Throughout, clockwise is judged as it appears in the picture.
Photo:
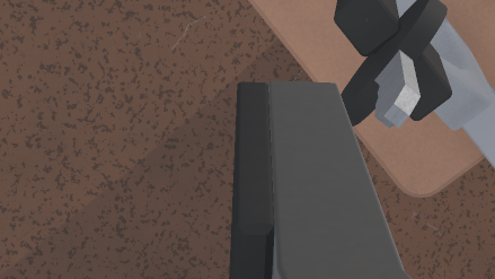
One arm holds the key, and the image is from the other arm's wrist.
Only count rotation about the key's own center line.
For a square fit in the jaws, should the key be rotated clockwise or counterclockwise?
Clockwise
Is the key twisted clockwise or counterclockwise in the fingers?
Counterclockwise
